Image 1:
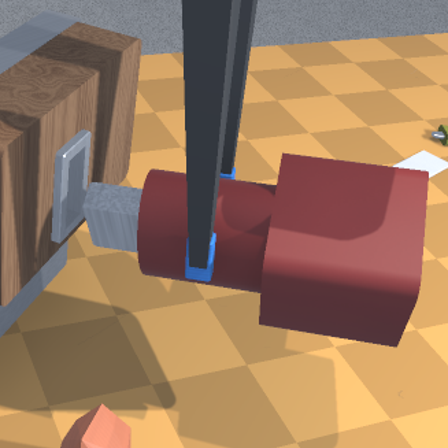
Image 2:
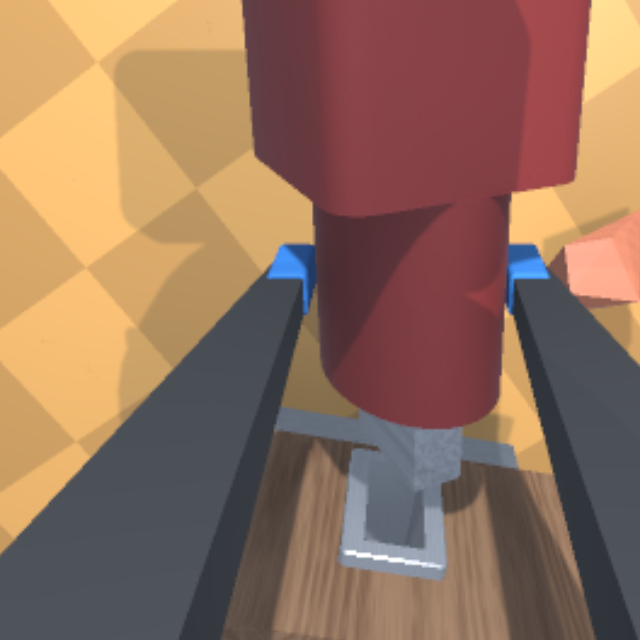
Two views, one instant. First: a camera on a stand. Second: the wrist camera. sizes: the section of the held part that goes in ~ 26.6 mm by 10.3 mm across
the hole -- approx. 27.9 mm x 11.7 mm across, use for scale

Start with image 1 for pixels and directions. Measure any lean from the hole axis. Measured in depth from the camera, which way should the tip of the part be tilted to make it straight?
Away from the camera

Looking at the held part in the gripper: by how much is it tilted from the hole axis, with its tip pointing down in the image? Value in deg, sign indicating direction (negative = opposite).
+10

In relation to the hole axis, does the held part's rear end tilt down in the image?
No

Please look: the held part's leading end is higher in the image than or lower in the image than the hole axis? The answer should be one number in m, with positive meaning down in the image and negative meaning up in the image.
+0.0068

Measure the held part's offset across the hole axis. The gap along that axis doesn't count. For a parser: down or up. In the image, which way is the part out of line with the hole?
down

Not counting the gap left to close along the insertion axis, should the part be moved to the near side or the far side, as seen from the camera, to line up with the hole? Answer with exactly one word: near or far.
near

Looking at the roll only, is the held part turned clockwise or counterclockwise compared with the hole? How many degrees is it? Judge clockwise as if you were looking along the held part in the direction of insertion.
Counterclockwise, 27°

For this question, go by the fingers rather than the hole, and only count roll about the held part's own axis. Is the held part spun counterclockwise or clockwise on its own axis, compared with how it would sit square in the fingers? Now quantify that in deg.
Counterclockwise, 27°

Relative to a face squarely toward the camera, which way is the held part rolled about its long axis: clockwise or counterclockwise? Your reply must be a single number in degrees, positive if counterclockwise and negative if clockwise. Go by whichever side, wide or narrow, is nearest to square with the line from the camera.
-29
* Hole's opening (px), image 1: (75,188)
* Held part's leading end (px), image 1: (91,214)
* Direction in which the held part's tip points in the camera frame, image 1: [-0.97, -0.14, 0.20]
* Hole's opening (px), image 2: (395,500)
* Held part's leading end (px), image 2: (407,450)
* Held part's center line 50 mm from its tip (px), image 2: (406,225)
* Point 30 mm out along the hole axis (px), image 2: (423,368)
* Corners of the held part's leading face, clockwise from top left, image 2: (361,426), (401,414), (457,478), (413,492)
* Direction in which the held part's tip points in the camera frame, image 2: [0.00, 0.91, 0.41]
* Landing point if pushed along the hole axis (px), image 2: (400,480)
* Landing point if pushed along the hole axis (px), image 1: (72,208)
